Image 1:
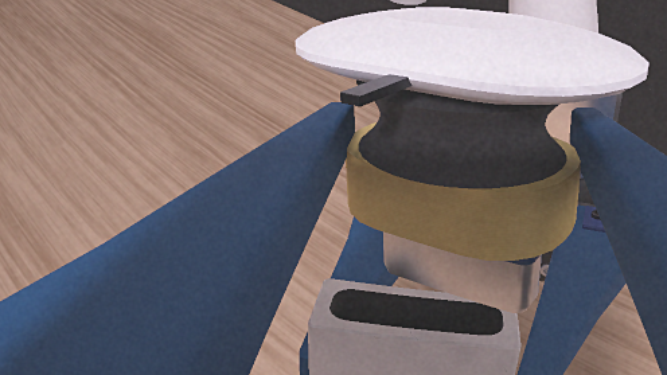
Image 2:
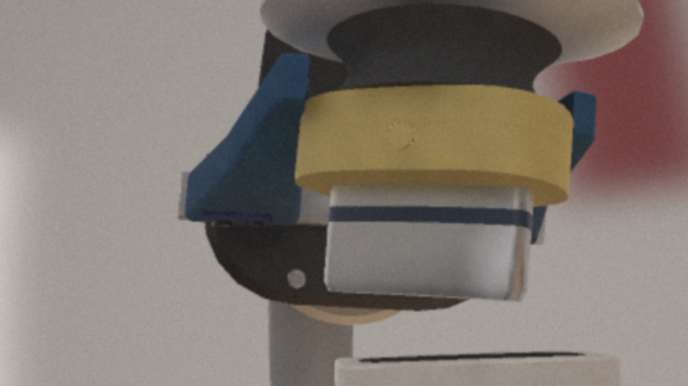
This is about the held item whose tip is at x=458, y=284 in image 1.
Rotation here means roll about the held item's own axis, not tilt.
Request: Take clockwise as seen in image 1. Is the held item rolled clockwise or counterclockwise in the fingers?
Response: clockwise
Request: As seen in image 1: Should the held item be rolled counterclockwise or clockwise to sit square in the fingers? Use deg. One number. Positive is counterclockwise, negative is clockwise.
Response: 28.1
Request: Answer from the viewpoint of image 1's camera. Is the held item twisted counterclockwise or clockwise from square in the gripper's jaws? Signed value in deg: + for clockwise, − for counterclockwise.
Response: 28.1
